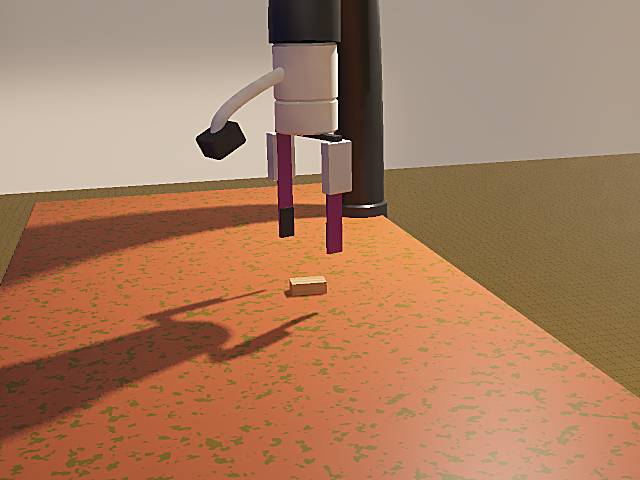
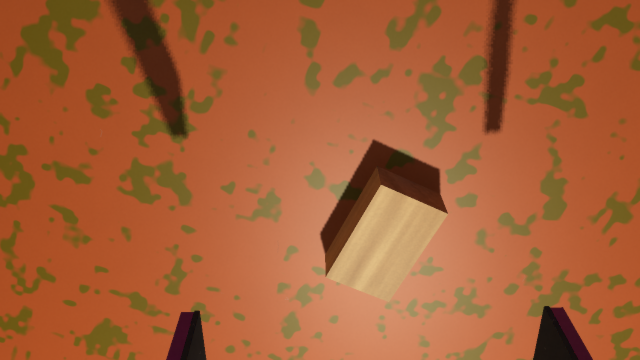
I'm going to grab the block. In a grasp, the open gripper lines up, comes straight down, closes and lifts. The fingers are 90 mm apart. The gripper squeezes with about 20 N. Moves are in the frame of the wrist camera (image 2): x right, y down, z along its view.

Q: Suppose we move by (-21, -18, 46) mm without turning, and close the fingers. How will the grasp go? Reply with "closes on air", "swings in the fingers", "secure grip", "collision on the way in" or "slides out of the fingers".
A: collision on the way in

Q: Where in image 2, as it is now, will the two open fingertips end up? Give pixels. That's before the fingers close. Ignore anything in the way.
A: (168, 251) and (427, 247)

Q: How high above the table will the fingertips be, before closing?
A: 10 mm
